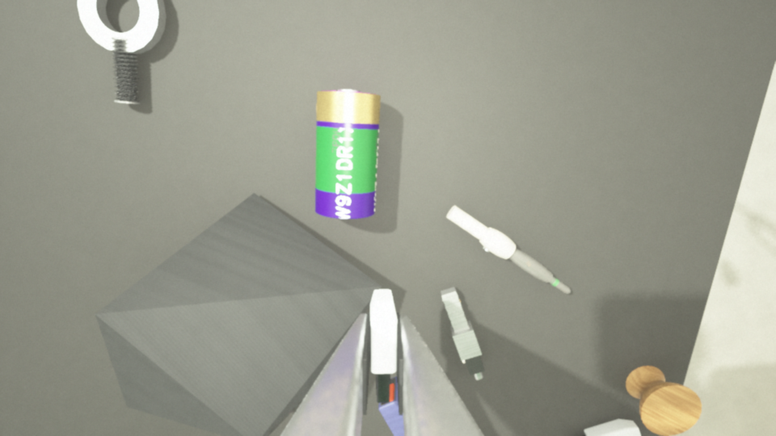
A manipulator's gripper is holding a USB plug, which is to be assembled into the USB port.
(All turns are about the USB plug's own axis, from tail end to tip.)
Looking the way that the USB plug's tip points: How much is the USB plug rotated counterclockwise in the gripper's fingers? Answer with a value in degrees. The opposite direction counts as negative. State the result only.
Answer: 3
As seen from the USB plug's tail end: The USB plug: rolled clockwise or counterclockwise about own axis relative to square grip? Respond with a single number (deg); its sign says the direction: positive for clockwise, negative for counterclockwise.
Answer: -3
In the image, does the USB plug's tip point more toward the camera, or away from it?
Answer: Away
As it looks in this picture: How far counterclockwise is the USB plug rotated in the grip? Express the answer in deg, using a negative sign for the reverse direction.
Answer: 3
